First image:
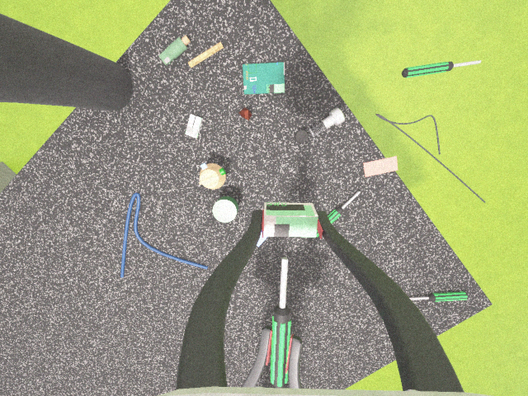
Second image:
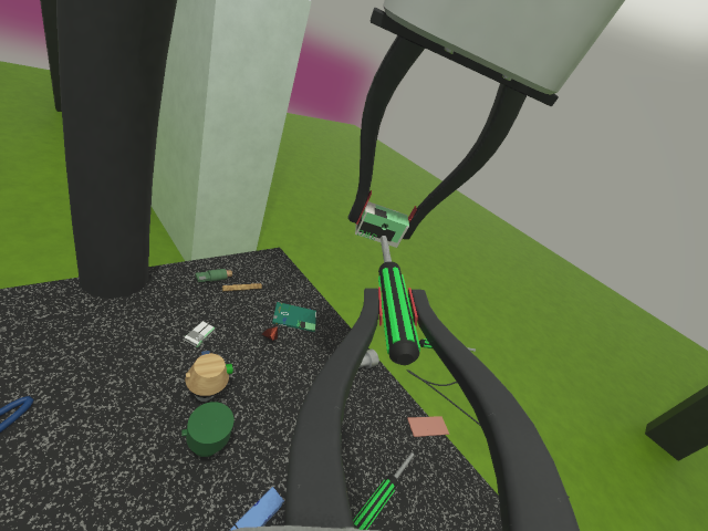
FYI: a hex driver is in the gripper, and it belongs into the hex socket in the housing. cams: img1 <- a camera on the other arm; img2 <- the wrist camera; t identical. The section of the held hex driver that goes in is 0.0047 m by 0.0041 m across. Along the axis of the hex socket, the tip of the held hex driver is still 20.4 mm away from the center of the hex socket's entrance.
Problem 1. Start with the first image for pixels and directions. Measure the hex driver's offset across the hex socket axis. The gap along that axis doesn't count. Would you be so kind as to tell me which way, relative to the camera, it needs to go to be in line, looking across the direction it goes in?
Away from the camera
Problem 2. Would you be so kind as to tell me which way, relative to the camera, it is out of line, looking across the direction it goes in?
Toward the camera
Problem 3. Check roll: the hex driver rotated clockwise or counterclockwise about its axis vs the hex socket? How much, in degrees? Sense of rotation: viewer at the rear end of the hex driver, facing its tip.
Unclear from this view: somewhere between 10° clockwise and 38° counterclockwise. A closer look or another angle would help.
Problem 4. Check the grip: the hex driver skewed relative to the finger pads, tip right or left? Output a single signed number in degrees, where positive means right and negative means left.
-3
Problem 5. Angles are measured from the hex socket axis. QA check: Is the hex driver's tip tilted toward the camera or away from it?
The tip is tilted 9° away from the camera.
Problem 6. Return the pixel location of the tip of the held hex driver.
(284, 258)
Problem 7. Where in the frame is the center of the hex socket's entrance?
(290, 231)
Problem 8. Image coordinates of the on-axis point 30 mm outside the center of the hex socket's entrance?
(288, 266)
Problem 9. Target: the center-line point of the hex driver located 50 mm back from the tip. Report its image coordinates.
(281, 317)
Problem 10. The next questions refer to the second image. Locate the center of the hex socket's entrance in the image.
(384, 226)
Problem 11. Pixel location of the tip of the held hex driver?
(383, 238)
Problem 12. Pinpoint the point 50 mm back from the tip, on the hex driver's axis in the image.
(390, 277)
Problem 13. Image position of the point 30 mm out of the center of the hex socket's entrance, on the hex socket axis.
(386, 250)
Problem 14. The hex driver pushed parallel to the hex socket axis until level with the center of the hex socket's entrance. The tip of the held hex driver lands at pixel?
(382, 222)
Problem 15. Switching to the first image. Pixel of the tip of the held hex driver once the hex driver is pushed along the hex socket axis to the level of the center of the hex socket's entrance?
(285, 233)
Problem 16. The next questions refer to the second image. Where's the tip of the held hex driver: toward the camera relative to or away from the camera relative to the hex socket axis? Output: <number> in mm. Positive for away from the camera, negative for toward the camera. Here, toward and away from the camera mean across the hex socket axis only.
-4.2
